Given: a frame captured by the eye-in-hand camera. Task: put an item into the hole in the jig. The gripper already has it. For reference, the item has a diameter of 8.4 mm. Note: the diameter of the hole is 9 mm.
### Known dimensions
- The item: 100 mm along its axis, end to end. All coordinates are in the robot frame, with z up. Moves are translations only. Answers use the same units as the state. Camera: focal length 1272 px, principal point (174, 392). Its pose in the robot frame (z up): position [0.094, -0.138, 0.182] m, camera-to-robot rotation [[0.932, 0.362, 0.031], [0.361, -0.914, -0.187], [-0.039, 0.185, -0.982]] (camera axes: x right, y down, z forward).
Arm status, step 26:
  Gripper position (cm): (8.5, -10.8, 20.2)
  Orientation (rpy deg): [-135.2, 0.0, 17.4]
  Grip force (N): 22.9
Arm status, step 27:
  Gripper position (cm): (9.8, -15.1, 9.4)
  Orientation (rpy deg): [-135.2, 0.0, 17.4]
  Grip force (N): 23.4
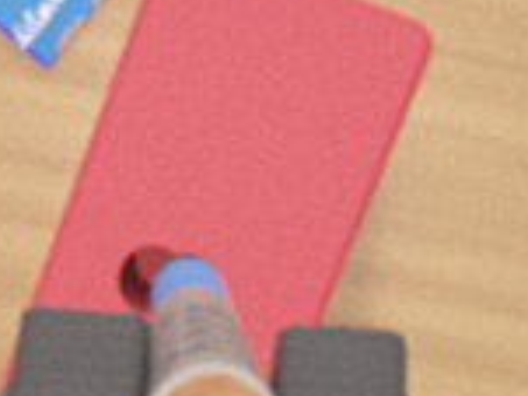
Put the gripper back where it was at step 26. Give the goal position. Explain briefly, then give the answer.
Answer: Now at (9.8, -15.1, 9.4)
Move by (-1.3, 4.3, 10.8)
x: 9.8 - 1.3 = 8.5
y: -15.1 + 4.3 = -10.8
z: 9.4 + 10.8 = 20.2
Answer: (8.5, -10.8, 20.2)
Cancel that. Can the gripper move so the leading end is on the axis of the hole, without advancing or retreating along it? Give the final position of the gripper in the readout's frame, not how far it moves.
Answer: (9.4, -15.2, 9.4)
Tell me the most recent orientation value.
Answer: [-135.2, 0.0, 17.4]
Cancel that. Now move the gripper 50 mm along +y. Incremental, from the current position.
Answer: (0.0, 5.0, 0.0)
